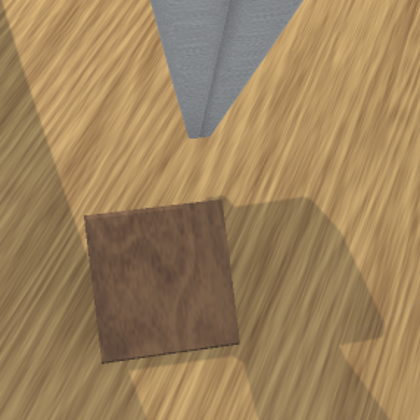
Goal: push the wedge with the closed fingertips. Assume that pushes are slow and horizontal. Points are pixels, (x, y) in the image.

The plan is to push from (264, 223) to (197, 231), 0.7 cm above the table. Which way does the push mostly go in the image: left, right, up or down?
left

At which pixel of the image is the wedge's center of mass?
(159, 268)

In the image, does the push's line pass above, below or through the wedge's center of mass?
Above it

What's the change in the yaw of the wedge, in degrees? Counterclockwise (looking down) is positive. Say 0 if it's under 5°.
16
